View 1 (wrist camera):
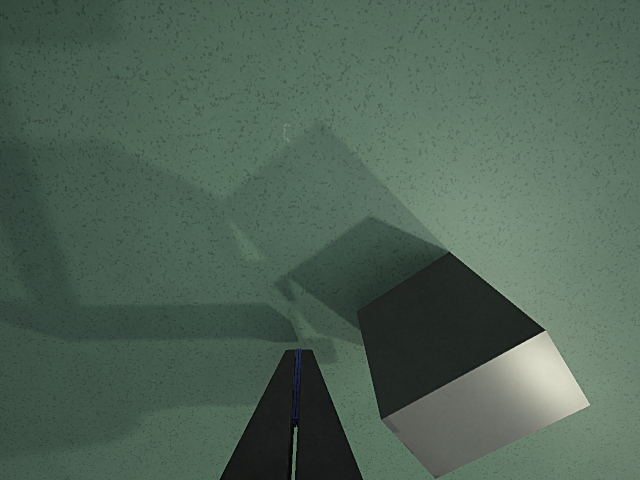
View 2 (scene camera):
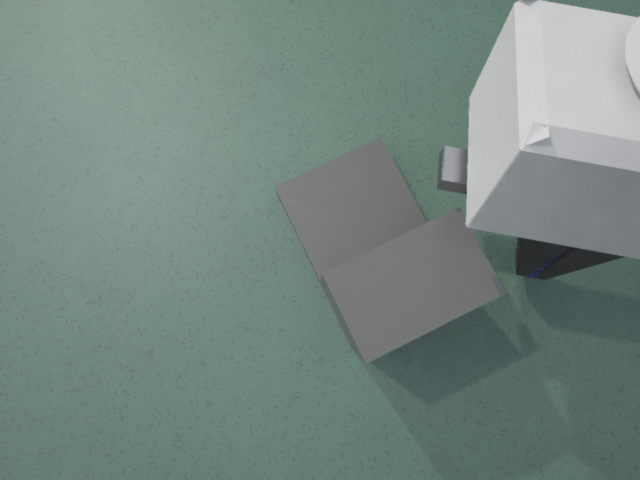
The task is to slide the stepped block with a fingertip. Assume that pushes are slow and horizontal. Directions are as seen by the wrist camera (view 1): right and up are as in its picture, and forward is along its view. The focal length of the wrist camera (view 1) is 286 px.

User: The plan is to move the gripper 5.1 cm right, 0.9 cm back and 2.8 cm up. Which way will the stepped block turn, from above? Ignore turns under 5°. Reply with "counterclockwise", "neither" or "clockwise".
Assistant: clockwise

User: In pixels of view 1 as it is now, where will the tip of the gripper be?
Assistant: (417, 296)

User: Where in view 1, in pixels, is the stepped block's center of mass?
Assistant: (450, 353)
